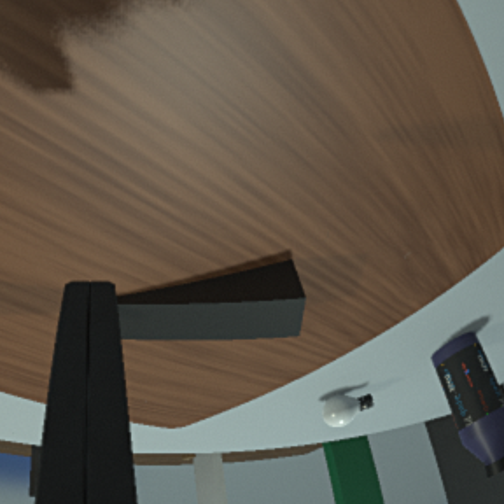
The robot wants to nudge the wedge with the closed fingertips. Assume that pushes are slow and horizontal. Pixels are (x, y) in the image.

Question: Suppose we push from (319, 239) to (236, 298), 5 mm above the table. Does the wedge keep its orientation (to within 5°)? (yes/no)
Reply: no
